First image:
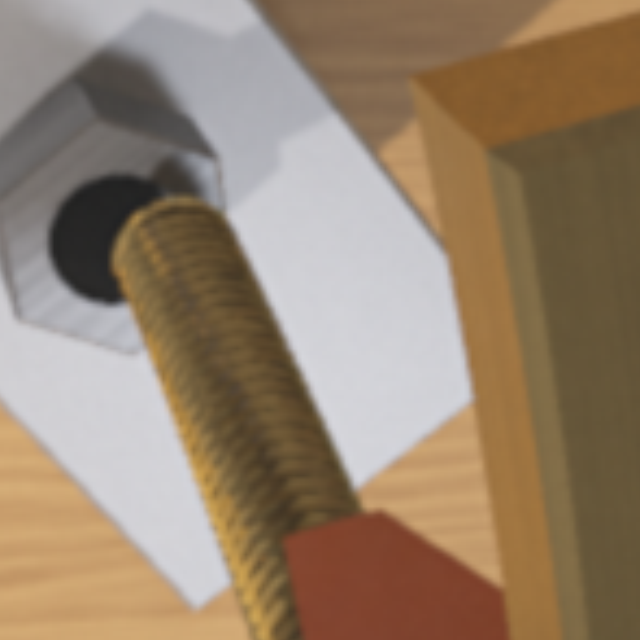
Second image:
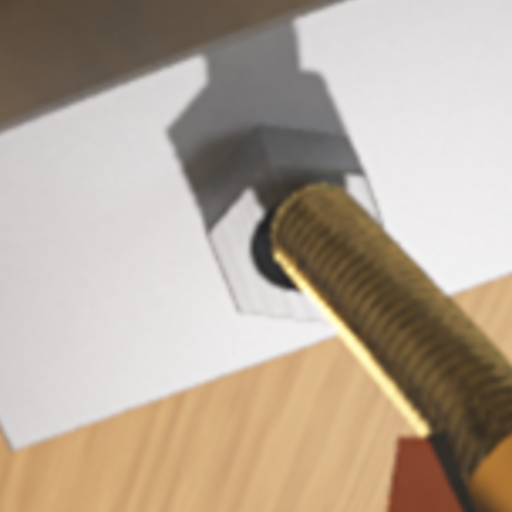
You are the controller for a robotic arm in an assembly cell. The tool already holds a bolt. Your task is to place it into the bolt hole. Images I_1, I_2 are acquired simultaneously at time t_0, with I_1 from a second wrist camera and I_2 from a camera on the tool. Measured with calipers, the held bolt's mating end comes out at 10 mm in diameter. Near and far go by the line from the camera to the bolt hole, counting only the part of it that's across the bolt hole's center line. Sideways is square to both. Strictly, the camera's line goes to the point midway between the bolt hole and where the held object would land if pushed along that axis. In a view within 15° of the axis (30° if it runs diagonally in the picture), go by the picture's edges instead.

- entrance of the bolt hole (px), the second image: (301, 245)
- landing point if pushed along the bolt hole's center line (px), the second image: (310, 212)
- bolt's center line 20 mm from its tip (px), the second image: (400, 323)
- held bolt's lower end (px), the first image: (174, 248)
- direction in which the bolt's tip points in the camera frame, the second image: [-0.25, -0.55, 0.80]
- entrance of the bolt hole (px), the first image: (117, 240)
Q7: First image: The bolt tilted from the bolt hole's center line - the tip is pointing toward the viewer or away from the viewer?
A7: toward
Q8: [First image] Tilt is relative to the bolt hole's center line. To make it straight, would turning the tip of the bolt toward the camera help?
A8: No
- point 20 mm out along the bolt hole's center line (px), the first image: (169, 348)
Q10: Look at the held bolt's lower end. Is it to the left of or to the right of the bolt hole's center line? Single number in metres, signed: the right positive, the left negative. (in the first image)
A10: 0.004
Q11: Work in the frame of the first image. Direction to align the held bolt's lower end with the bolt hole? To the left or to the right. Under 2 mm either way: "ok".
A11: left
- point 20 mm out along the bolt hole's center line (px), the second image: (332, 342)
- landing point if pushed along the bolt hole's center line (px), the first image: (165, 232)
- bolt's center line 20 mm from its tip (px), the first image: (247, 419)
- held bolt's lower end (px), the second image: (315, 226)
